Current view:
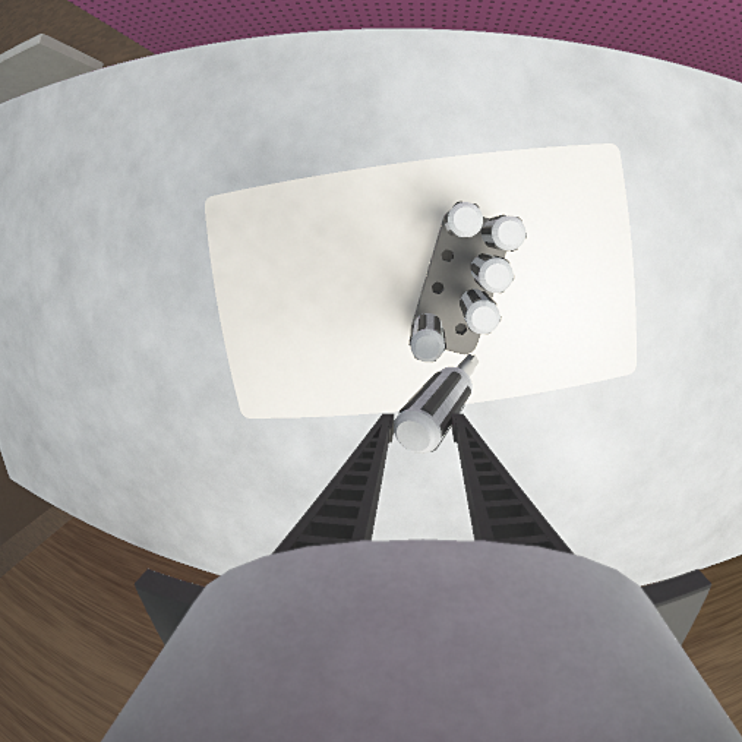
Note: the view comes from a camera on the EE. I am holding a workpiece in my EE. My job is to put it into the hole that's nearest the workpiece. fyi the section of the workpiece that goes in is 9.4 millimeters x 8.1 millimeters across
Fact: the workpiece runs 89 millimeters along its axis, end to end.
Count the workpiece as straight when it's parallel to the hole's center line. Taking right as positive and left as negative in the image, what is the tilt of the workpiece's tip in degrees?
20°
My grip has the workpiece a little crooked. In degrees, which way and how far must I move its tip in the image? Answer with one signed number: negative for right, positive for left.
20°
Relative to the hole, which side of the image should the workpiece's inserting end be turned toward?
Left
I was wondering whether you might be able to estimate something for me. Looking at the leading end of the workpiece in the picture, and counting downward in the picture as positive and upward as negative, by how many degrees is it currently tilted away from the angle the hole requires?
-3°
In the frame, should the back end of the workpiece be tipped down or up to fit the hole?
up
